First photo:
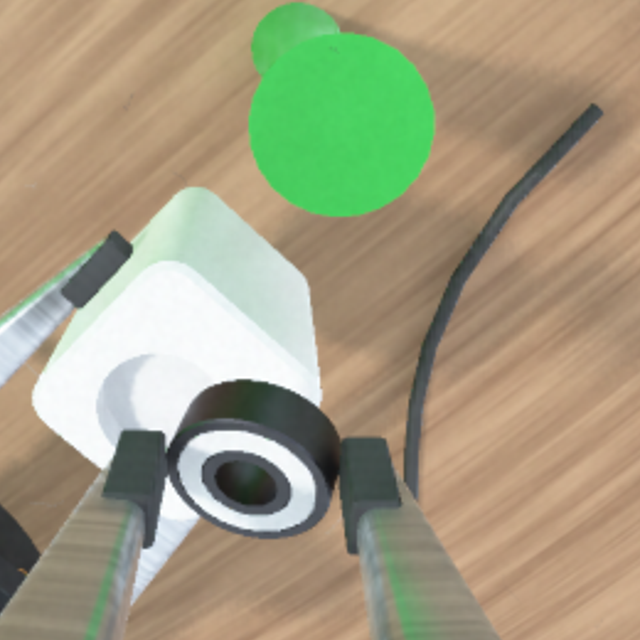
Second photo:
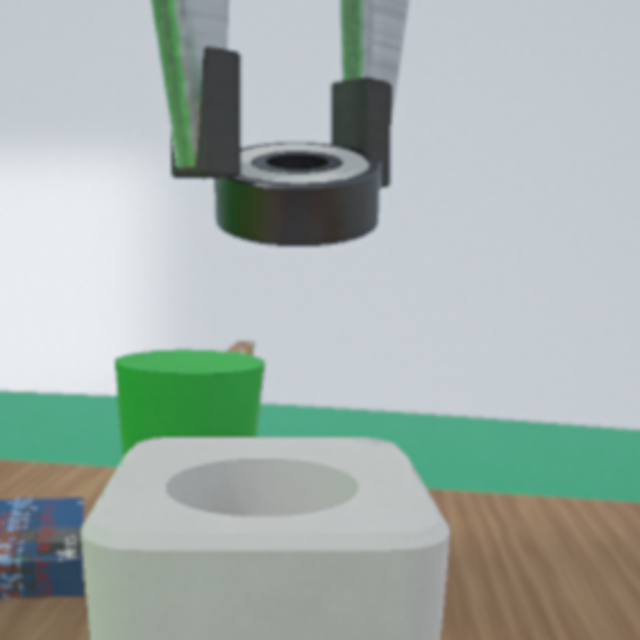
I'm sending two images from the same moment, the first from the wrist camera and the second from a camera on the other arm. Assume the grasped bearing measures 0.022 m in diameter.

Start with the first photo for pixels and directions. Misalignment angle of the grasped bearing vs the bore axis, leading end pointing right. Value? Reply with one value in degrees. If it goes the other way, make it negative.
12.4
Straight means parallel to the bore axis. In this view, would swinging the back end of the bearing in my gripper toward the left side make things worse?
Yes
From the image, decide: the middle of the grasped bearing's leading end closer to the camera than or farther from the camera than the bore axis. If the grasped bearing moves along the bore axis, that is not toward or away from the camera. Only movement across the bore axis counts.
Closer
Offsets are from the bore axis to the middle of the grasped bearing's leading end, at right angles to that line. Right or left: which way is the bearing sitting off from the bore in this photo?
right
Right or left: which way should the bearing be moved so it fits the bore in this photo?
left
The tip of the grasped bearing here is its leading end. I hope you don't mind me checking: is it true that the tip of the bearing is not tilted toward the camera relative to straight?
No
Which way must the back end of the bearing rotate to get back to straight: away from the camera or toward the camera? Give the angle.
Toward the camera, 16.8°
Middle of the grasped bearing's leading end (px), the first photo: [262, 442]
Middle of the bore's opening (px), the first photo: [160, 412]
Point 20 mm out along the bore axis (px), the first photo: [145, 473]
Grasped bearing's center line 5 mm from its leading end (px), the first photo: [252, 468]
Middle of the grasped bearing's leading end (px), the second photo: [297, 217]
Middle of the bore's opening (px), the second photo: [262, 484]
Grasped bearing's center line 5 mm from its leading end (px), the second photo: [297, 182]
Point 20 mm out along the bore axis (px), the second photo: [261, 311]
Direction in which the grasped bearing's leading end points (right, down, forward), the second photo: [0.01, 0.80, 0.60]
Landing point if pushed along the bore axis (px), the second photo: [295, 439]
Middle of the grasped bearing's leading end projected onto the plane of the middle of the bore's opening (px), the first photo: [263, 350]
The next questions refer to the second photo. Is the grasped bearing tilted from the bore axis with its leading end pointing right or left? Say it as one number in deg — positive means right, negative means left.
0.3
